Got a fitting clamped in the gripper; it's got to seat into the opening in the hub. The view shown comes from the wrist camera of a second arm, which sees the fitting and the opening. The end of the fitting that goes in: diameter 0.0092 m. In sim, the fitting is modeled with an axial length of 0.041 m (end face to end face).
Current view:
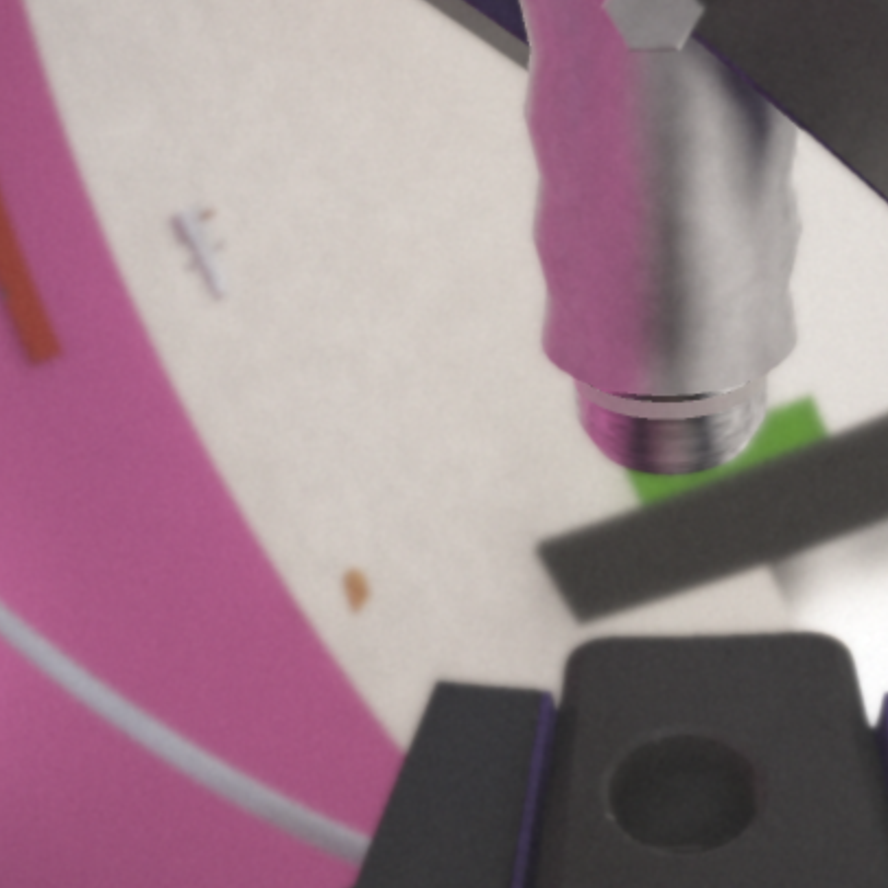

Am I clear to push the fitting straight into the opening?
Yes. It's lined up and straight, so push it straight in.

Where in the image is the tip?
(671, 429)

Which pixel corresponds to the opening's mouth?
(684, 787)

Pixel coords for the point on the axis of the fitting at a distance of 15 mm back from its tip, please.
(665, 119)

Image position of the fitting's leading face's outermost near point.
(673, 476)

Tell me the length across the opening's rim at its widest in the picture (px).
153 px

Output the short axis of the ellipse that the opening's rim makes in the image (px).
118 px

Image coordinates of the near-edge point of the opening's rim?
(687, 850)

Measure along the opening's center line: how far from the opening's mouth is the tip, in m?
0.0297 m

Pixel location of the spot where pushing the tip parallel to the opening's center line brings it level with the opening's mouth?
(686, 786)
